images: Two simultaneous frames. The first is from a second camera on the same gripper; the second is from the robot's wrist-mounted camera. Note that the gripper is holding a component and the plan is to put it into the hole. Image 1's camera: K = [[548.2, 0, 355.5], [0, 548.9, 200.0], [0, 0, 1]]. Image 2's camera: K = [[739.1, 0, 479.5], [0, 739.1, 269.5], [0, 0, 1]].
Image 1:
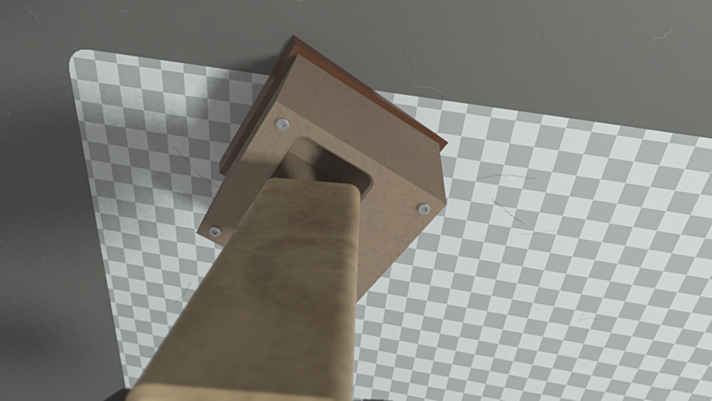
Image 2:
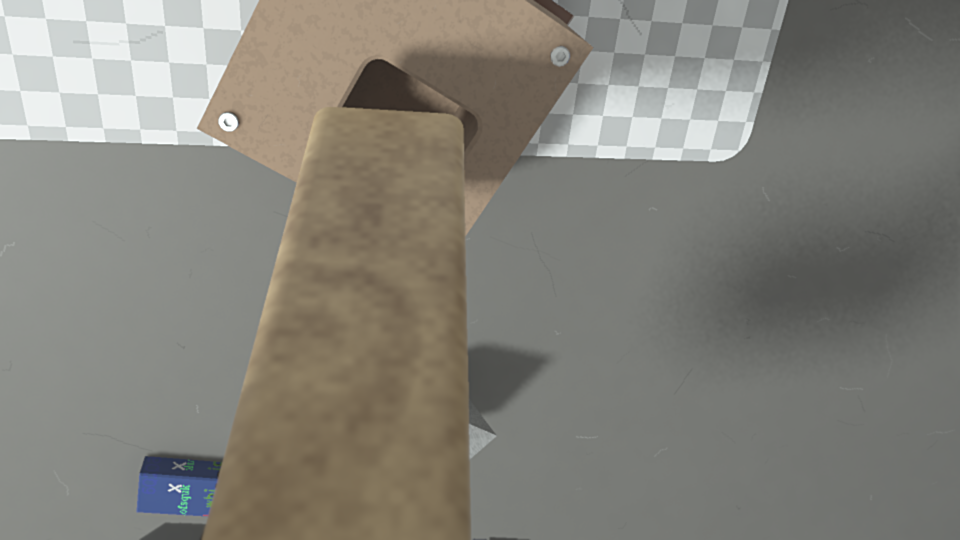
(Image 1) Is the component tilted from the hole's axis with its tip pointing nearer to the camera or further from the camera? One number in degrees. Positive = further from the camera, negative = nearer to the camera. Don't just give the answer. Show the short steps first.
If it were straight, the component would be seen about 37° from end-on
It's seen about 21° from end-on
Its back end leans 37 - 21 = 16° nearer to the camera, so its tip points further from the camera
=> +16
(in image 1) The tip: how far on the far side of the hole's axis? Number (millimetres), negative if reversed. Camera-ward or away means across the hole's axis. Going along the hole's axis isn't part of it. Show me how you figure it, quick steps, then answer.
Image 1: tip at (310, 225), hole at (315, 189)
Image 2: tip at (389, 169), hole at (397, 142)
Let g be the gap along the axis, d the offset away from image 1's camera, and s the offset to the right in image 1
s ≈ 1.2 mm
In image 1 it looks 11.3 mm out along the axis: 0.55 g + 0.84 d = 11.3
In image 2 it looks 5.6 mm out along the axis: 0.29 g - 0.95 d - 0.1 s = 5.6
Solving: g = 20.3 mm, d = 0.2 mm
=> +0.2
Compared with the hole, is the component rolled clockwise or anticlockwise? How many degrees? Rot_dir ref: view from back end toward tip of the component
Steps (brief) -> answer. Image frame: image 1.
Across its tip, its midline runs from (266, 221) to (353, 228)
Matched to the hole, that would run from (273, 202) to (346, 247)
So it's rolled about 29° anticlockwise
=> anticlockwise, 29°
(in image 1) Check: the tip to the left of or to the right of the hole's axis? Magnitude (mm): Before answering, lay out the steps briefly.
Tip at (310, 225), hole at (315, 189)
Gap along the axis ≈ 20.3 mm
Pushed straight in, it lands at (318, 190)
Its miss has a component of 3.5 px to the right
Scale that way ≈ 2.95 px/mm
Offset = 3.5 / 2.95 = 1.2 mm
=> right, 1.2 mm
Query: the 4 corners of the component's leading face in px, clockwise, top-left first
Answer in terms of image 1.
(268, 180), (356, 187), (349, 268), (265, 261)
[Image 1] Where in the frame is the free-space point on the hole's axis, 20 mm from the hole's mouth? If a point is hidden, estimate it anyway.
(306, 223)
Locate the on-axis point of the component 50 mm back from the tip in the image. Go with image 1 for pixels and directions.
(288, 302)
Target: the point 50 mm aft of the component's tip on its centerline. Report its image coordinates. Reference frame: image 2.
(369, 351)
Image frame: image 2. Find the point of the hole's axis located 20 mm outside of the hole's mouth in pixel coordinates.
(395, 171)
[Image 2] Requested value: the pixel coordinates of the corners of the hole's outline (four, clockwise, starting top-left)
(372, 53), (484, 122), (419, 222), (310, 162)
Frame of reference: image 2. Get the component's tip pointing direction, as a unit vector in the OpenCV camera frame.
[-0.03, -0.68, 0.74]
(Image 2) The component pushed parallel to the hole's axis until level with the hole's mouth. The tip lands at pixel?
(392, 140)
